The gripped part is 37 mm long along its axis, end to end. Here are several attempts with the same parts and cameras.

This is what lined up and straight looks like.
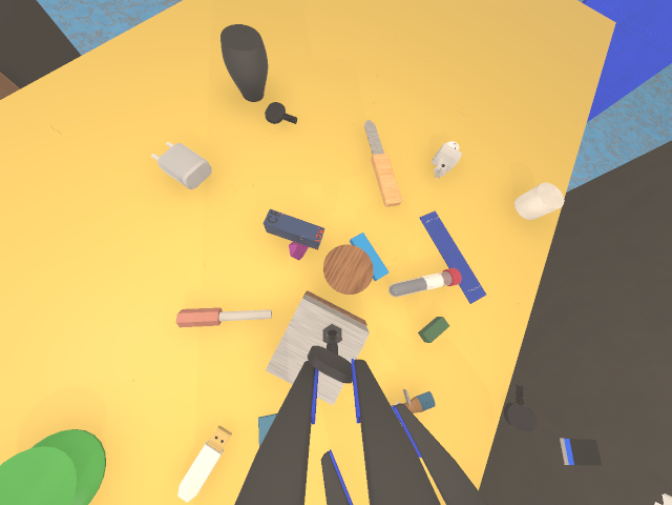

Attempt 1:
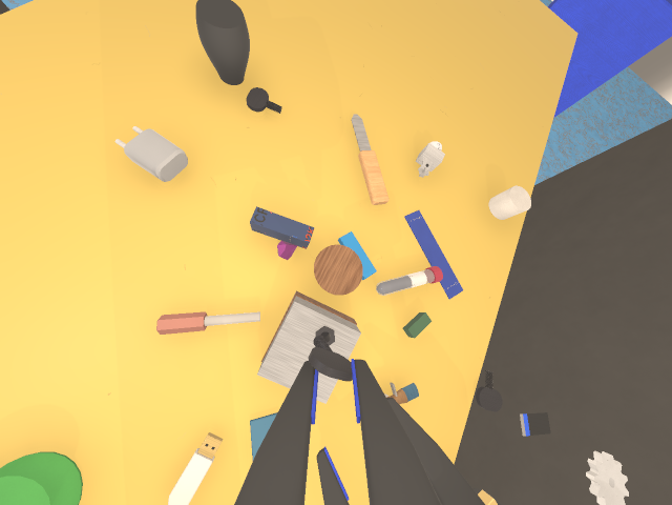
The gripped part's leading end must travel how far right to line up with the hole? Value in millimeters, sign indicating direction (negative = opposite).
+5.3
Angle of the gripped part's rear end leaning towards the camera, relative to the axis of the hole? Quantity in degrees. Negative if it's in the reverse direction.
-10
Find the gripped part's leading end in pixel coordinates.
(318, 340)
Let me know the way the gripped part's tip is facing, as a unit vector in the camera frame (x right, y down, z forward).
[-0.37, -0.15, 0.92]

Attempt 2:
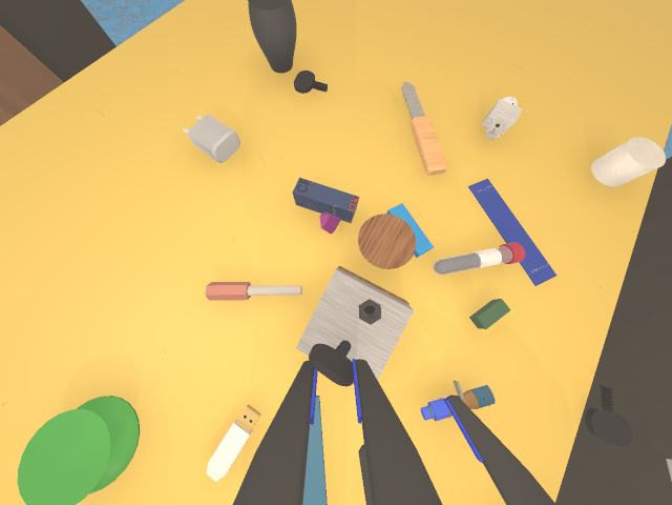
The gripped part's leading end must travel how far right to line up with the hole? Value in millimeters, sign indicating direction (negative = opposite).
+15.3
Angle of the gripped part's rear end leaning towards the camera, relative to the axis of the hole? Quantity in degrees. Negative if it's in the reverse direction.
-2
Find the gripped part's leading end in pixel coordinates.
(345, 345)
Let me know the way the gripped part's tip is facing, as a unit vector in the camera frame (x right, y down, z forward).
[0.31, 0.00, 0.95]
